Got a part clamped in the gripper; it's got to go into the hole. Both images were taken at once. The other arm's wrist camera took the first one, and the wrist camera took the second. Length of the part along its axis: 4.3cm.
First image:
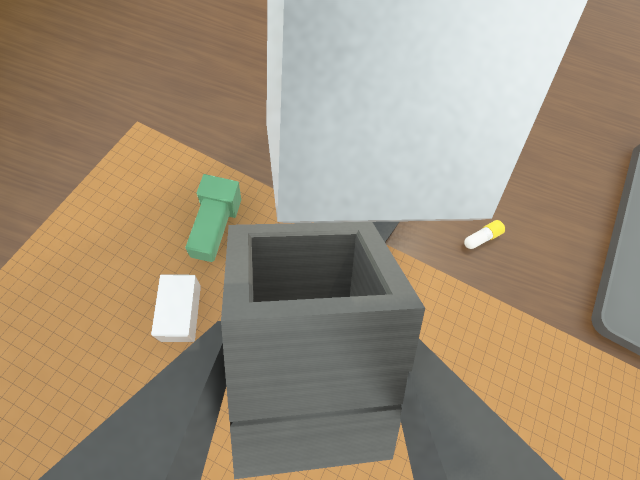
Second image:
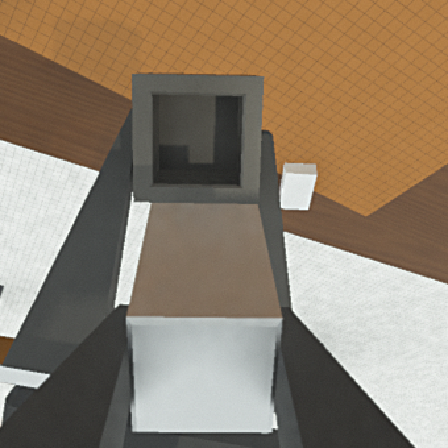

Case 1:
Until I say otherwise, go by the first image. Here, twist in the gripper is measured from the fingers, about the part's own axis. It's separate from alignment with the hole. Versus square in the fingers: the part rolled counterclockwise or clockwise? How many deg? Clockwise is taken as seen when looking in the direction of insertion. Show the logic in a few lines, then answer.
Across its tip, its midline runs from (277, 170) to (442, 171)
Square in the fingers, that would run from (277, 170) to (442, 171)
So it's rolled about 0°
=> 0°

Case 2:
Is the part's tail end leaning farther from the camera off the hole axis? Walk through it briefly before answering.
Tip at (362, 170)
10 mm back along its center line: (376, 94)
If it were straight, that would be at (371, 90)
The difference has a component of 2.5 px closer to the camera
At about 1.39 px/mm, that's 2.5 / 1.39 = 1.8 mm
Its tail end leans asin(1.8 / 10) = 10° that way, so its tip points farther from the camera
=> no

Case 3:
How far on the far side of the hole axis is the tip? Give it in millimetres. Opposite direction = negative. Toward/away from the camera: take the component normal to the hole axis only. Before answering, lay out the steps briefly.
Tip at (362, 170), hole at (312, 260)
Gap along the axis ≈ 26.6 mm
Pushed straight in, it lands at (346, 329)
Its miss has a component of 65.0 px closer to the camera
Scale that way ≈ 3.16 px/mm
Offset = 65.0 / 3.16 = 20.6 mm
=> -20.6

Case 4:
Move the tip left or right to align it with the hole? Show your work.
Tip at (362, 170), hole at (312, 260)
Gap along the axis ≈ 26.6 mm
Pushed straight in, it lands at (346, 329)
Its miss has a component of 38.2 px right
Scale that way ≈ 5.44 px/mm
Offset = 38.2 / 5.44 = 7.0 mm
=> left

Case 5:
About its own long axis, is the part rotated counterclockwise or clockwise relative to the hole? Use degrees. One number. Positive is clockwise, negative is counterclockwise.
0

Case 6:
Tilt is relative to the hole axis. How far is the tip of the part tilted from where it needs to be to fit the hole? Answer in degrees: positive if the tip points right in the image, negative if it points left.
-3°

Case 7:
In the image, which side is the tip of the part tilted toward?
Left
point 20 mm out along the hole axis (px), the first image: (317, 167)
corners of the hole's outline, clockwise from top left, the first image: (251, 234), (356, 231), (387, 292), (253, 299)
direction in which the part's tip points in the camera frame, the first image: [-0.09, 0.77, 0.63]
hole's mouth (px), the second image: (196, 141)
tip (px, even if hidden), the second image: (203, 248)
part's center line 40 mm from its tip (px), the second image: (203, 367)
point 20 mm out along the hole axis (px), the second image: (195, 152)
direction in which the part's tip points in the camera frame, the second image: [-0.01, -0.41, 0.91]
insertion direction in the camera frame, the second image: [0.00, -0.23, 0.97]
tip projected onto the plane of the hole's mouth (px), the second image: (204, 217)

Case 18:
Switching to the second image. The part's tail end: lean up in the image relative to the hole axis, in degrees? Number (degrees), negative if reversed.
-11

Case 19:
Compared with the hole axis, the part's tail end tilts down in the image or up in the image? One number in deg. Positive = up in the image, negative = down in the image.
-11

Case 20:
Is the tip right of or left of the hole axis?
right

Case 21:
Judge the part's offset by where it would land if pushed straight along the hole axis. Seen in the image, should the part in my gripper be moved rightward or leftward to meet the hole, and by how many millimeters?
Leftward, 2.0 mm

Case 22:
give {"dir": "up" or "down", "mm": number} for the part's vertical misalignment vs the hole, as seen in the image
{"dir": "down", "mm": 21.6}

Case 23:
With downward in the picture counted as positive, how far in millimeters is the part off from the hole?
+21.6 mm
